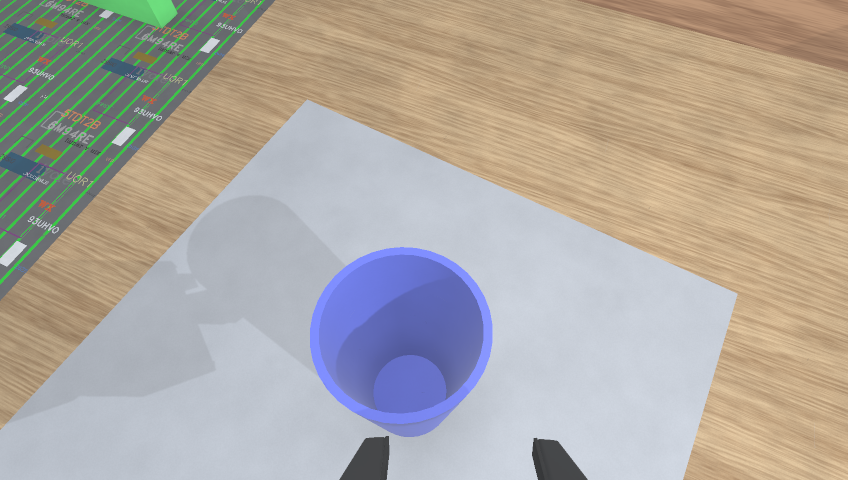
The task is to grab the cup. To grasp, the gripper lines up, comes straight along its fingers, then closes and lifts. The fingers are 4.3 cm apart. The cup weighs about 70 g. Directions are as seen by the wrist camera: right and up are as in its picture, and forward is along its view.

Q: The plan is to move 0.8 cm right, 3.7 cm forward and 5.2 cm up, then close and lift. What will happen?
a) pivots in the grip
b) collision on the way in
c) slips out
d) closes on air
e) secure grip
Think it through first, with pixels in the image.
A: Open fingertips: [417, 264] and [532, 265]
Their height above the table: 12.9 cm
Way in: clear.
Between the pads: nothing. They close 1.7 cm to the side of it.
Answer: d
